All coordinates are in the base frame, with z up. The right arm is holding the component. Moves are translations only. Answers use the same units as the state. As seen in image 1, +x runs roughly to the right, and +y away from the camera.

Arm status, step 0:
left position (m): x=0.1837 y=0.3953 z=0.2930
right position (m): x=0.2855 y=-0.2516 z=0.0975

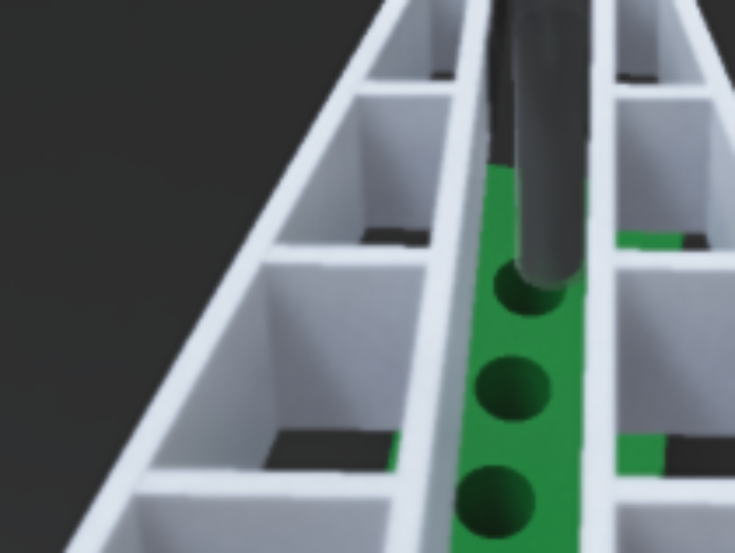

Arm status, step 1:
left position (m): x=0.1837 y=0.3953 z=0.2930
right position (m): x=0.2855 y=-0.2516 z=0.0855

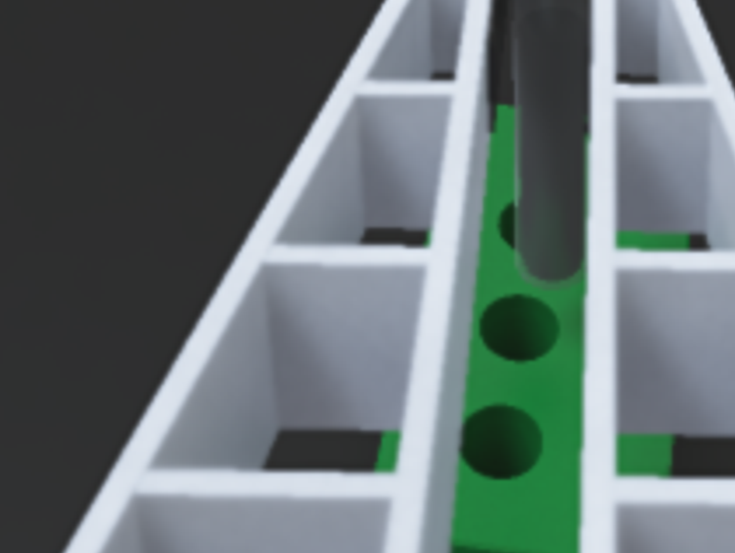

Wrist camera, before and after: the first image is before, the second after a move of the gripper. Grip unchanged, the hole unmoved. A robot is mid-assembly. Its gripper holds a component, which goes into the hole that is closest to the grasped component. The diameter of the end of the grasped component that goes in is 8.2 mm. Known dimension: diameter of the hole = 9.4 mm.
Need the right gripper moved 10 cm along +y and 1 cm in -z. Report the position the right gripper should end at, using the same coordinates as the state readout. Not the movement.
x=0.2855 y=-0.1516 z=0.0755
